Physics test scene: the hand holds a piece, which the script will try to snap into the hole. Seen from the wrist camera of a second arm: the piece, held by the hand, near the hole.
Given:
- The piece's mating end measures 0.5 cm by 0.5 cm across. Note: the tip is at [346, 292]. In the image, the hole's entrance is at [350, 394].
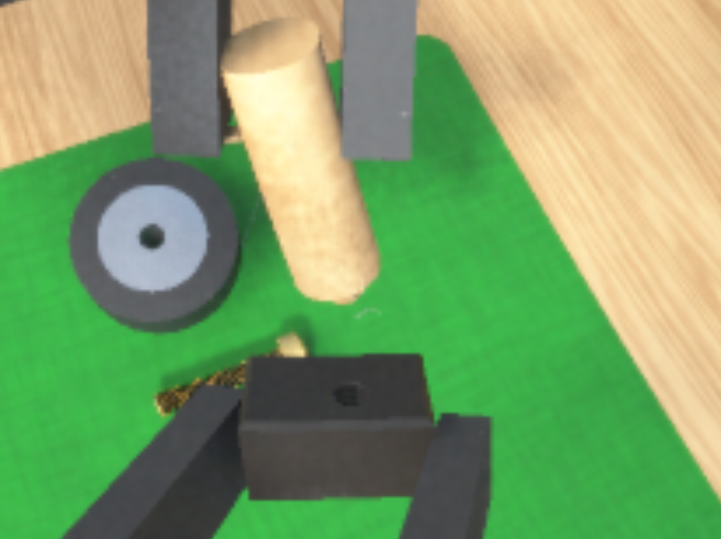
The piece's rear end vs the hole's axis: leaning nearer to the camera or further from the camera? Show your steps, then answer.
If it were straight, the piece would be seen about 59° from end-on
It's seen about 49° from end-on
Its rear end leans 59 - 49 = 10° nearer to the camera, so its tip points further from the camera
So: nearer
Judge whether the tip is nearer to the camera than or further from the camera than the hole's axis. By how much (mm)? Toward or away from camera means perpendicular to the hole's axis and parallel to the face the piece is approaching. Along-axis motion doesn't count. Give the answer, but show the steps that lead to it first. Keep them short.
Tip at [346, 292], hole at [350, 394]
Gap along the axis ≈ 20.1 mm
Pushed straight in, it lands at [351, 400]
Its miss has a component of 6.6 px nearer to the camera
Scale that way ≈ 3.82 px/mm
Offset = 6.6 / 3.82 = 1.7 mm
So: 1.7 mm nearer
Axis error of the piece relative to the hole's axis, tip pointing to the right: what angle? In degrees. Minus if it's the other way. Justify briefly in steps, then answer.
Tip at [346, 292]
30 mm back along its center line: [290, 119]
If it were straight, that would be at [342, 96]
The difference has a component of 51.7 px to the left
At about 7.66 px/mm, that's 51.7 / 7.66 = 6.7 mm
Its rear end leans asin(6.7 / 30) = 13° that way, so its tip points to the right
So: 13
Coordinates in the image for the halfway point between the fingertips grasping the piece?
[283, 133]
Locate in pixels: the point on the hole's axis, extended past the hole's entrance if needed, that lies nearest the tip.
[345, 286]
